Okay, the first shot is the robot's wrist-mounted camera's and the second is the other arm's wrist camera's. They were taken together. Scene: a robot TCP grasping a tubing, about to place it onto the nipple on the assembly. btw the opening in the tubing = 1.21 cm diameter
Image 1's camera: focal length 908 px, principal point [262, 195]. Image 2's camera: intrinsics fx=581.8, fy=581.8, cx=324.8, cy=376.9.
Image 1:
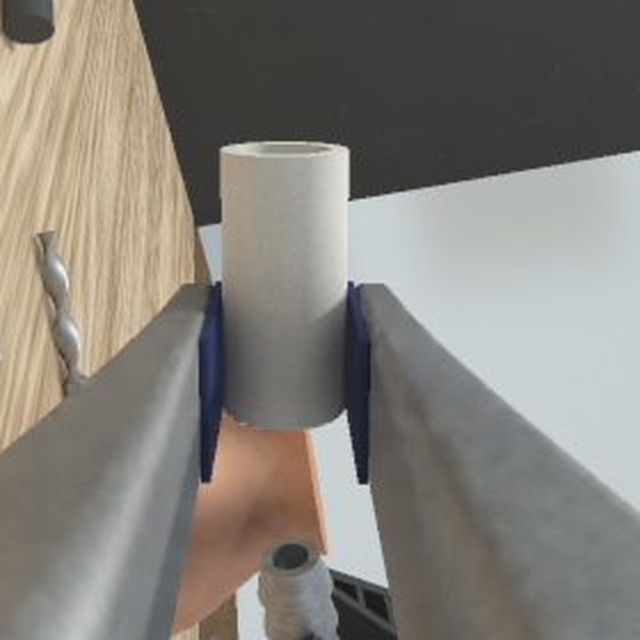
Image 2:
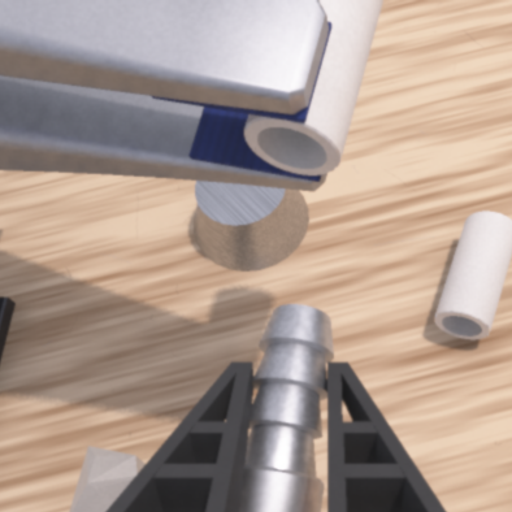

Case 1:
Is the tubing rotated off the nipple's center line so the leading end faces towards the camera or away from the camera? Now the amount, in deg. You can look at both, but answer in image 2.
9° away

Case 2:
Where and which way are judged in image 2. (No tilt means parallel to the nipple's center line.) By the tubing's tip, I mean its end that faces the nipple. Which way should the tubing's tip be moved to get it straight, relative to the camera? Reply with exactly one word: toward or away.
toward

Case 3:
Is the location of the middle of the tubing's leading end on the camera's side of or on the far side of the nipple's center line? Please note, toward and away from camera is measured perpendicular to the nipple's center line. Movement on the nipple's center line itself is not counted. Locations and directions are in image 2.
Camera's side

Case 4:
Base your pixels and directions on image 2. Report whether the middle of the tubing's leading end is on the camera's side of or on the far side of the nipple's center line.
Camera's side

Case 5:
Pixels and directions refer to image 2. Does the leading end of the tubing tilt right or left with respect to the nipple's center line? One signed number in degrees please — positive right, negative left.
-5

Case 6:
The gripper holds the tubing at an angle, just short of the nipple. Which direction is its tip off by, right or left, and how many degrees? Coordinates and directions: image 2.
Left, 5 degrees
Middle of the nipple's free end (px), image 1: [289, 556]
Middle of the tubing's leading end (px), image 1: [284, 406]
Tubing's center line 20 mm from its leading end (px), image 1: [284, 264]
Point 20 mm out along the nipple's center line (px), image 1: [270, 442]
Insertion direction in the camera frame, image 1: [0.15, 0.95, 0.28]
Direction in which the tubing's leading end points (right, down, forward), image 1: [0.00, 0.99, 0.17]
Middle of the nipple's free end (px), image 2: [302, 316]
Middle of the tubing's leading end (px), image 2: [292, 149]
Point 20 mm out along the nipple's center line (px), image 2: [320, 207]
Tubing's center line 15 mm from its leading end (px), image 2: [314, 70]
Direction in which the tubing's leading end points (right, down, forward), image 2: [-0.25, 0.96, -0.14]
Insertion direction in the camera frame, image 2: [-0.14, 0.95, -0.30]
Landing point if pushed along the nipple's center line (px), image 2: [262, 304]
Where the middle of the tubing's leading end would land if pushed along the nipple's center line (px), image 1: [311, 580]

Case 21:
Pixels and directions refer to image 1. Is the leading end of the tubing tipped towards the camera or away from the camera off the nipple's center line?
Towards

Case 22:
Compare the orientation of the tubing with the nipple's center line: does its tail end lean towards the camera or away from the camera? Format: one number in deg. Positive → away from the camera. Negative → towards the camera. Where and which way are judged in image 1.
6

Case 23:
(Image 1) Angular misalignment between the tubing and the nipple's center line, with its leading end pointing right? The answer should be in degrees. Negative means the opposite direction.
-9
